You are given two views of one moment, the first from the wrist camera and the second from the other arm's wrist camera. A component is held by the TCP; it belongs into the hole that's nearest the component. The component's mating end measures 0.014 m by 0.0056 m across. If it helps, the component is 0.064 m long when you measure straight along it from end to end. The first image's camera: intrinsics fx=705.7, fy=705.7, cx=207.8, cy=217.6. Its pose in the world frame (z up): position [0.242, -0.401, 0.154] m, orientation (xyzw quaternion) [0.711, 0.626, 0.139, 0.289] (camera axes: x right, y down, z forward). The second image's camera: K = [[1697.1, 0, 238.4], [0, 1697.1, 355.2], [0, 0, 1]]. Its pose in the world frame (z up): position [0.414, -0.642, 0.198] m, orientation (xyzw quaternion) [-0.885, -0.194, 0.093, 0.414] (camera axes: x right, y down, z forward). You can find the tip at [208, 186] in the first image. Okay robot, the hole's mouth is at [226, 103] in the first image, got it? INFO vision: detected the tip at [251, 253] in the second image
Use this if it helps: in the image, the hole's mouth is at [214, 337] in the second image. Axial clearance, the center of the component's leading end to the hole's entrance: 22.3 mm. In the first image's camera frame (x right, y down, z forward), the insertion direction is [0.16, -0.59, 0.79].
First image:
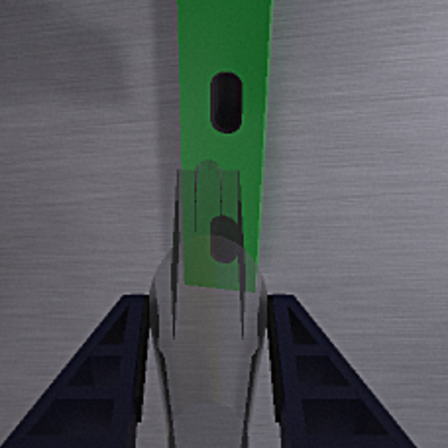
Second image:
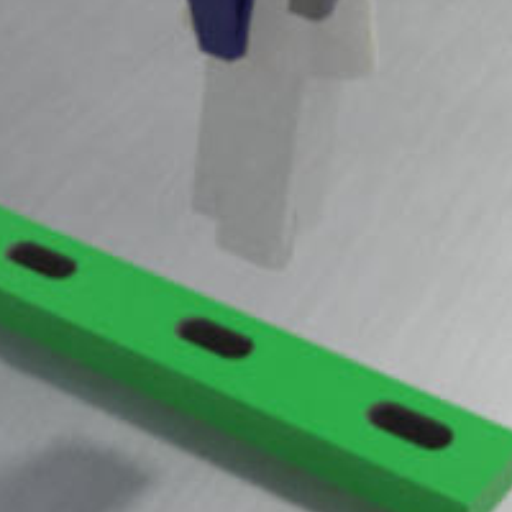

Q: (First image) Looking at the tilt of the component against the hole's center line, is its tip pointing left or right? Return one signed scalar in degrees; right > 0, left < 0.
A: -9.4
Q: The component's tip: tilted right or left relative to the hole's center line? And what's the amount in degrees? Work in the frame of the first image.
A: left, 9.4°
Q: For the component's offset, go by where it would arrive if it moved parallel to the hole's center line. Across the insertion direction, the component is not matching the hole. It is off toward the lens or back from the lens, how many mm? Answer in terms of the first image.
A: Back from the lens, 8.2 mm.
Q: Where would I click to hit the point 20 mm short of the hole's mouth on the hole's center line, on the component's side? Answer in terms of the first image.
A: [212, 147]
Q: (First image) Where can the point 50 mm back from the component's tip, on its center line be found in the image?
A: [208, 369]
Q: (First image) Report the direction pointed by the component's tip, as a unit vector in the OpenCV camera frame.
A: [0.00, -0.61, 0.79]
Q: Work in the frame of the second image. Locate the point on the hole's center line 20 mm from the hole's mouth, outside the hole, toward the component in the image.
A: [212, 245]
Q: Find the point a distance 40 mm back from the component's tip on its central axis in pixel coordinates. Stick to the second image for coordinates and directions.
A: [280, 25]
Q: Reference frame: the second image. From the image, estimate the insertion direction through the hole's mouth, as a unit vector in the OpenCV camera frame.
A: [0.00, 0.77, 0.64]
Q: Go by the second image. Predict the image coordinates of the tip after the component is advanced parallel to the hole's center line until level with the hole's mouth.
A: [251, 356]
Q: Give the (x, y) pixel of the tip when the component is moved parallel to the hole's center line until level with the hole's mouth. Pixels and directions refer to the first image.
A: [223, 135]
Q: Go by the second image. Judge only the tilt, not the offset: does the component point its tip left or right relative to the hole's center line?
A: left
